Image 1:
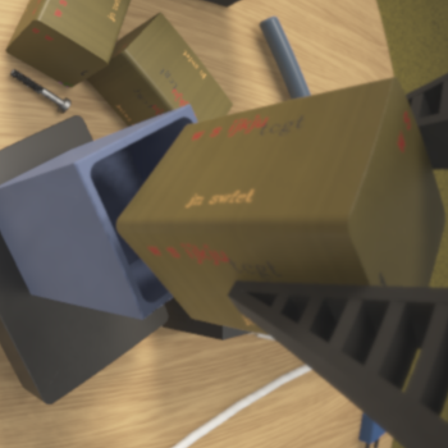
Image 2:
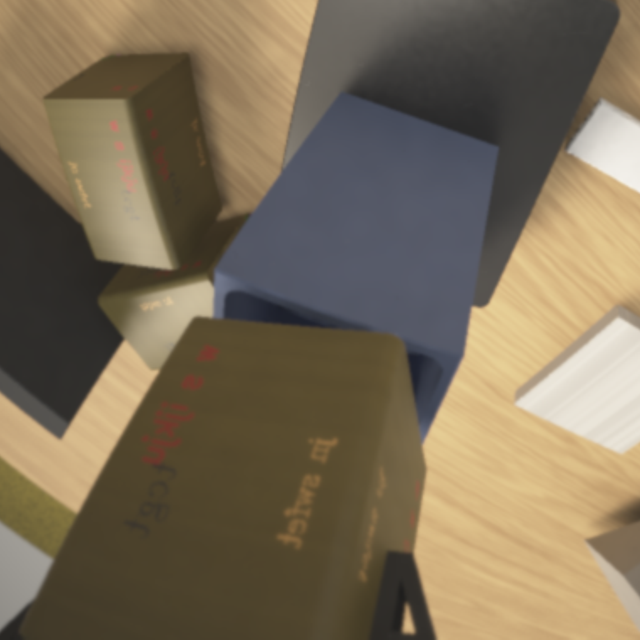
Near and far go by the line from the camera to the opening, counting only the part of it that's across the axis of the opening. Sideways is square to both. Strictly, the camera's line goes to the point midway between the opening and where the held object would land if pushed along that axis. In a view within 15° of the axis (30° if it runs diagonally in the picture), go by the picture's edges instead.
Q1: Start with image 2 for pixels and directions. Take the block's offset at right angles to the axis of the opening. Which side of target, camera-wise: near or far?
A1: Near.

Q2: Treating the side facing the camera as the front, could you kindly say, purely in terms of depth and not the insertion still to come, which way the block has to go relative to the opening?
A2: Toward the back

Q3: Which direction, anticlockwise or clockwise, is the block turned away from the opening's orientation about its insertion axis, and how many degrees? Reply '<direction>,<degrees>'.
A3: anticlockwise,20.5

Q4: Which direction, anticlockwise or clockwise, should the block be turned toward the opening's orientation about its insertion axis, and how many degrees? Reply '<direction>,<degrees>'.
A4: clockwise,20.5

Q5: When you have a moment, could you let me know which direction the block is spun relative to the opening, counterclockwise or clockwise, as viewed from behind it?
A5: Counterclockwise

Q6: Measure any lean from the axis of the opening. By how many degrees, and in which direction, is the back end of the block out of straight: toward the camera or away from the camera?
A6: 2.7°, toward the camera
